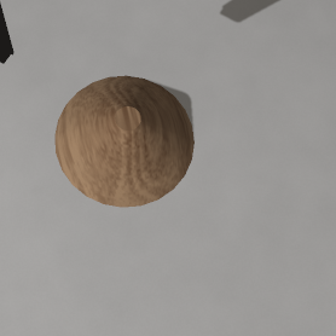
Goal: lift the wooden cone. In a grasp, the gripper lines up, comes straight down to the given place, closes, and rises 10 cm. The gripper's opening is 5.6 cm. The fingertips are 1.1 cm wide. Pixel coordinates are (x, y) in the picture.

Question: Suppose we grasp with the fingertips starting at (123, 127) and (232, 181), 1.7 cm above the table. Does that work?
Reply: No.
